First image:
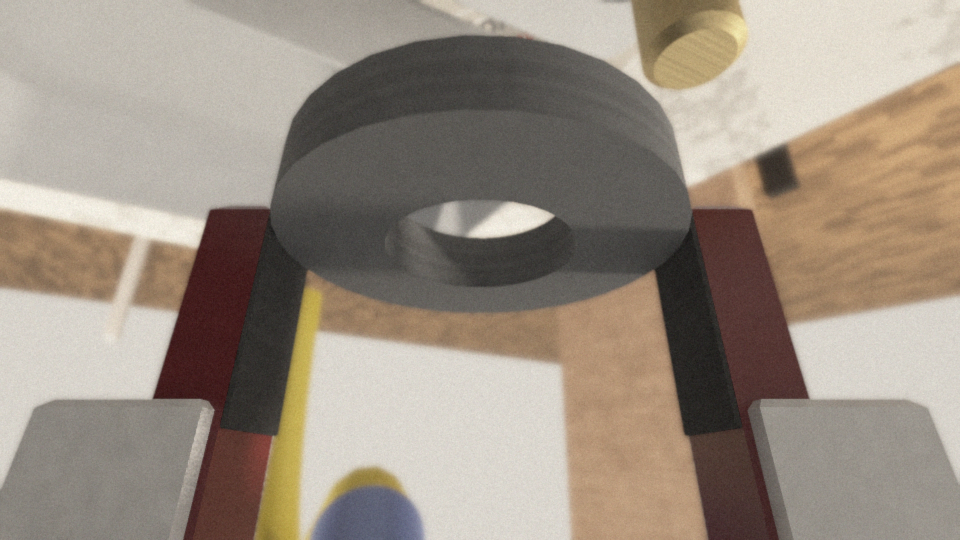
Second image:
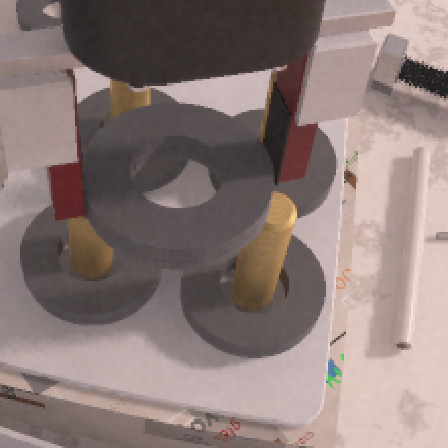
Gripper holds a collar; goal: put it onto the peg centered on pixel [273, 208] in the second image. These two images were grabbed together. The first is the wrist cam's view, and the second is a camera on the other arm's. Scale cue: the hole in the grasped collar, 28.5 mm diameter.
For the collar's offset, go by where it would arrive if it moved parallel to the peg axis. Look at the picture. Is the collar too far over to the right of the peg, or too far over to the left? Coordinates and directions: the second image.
left

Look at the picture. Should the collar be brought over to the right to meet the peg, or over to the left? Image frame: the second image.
right

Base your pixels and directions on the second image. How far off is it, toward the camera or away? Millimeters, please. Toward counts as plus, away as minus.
+18.3 mm

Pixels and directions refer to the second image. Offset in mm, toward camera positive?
18.3 mm

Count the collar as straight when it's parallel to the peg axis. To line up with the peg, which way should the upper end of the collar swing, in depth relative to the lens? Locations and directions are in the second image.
Toward the lens

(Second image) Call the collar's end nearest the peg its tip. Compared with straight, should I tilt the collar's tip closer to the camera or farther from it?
Farther from the camera.

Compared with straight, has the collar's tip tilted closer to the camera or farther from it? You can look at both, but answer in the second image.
Closer to the camera.
